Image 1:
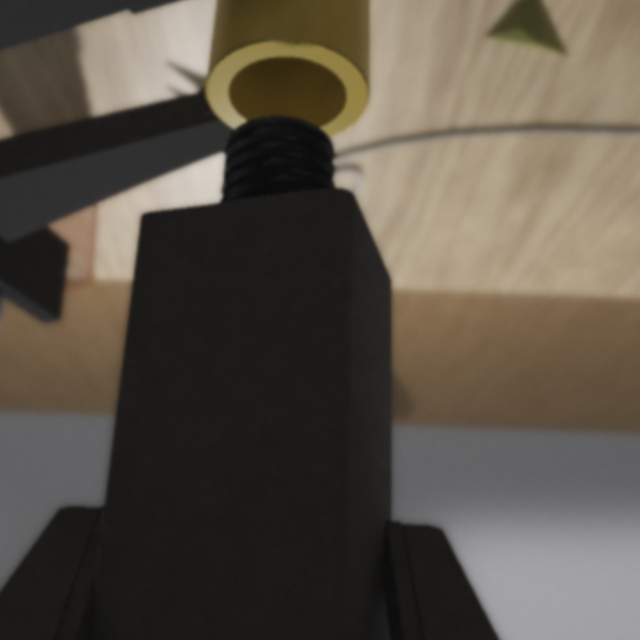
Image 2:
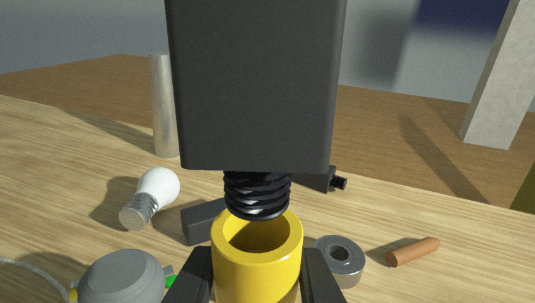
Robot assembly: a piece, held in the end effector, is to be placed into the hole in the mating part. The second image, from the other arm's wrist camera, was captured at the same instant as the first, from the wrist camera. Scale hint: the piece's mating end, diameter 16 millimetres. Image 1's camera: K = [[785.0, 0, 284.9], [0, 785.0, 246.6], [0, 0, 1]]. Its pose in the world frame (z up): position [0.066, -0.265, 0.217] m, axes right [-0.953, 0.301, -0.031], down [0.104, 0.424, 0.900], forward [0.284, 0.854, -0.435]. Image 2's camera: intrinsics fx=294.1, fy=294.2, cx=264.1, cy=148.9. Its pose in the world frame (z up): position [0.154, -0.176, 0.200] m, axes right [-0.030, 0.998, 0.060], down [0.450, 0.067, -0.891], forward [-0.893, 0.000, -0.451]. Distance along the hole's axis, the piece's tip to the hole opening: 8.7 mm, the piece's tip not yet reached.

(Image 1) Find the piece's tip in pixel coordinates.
[280, 147]

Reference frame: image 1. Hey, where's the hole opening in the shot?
[287, 96]

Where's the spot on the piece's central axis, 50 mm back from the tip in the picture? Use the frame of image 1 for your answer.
[258, 518]

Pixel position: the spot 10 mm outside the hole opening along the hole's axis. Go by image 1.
[284, 153]

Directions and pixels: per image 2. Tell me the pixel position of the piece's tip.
[257, 201]

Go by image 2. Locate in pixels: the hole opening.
[256, 227]

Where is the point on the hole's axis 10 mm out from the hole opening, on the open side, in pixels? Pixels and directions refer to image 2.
[257, 196]

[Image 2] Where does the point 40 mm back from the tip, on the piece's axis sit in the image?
[258, 22]

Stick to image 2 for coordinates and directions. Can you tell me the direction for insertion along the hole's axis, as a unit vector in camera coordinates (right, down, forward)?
[-0.02, 0.89, 0.46]

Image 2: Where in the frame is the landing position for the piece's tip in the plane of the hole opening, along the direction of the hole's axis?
[257, 229]

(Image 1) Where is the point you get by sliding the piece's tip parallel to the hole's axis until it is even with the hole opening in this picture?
[283, 98]

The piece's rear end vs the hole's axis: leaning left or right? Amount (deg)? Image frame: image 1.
Right, 0.2 deg

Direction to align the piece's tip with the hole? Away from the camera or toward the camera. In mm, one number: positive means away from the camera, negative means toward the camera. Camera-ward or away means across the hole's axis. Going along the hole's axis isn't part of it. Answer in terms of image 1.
0

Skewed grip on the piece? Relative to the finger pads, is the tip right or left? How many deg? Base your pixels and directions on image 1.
0.0 deg
